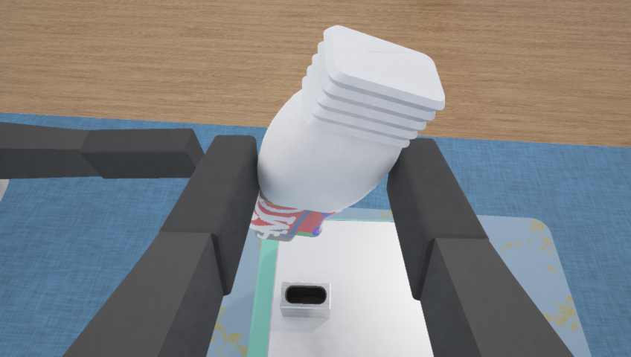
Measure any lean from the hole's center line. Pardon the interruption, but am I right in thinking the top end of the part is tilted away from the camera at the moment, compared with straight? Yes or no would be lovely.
No
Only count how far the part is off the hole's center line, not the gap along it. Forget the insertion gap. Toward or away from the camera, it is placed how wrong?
Too far away from the camera
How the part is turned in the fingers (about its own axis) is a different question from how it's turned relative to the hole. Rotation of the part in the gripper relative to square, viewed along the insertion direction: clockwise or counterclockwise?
Counterclockwise
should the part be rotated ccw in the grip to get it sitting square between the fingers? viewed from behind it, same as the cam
no
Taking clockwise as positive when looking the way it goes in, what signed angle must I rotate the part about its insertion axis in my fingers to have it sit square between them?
4°
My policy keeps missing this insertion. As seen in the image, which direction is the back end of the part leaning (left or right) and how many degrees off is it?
Right, 21 degrees
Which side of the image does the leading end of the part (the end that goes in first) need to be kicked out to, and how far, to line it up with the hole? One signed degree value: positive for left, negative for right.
-21°
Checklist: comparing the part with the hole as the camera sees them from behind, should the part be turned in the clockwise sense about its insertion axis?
Yes
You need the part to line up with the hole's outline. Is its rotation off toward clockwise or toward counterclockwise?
It's off toward counterclockwise.
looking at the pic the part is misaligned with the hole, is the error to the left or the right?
to the left
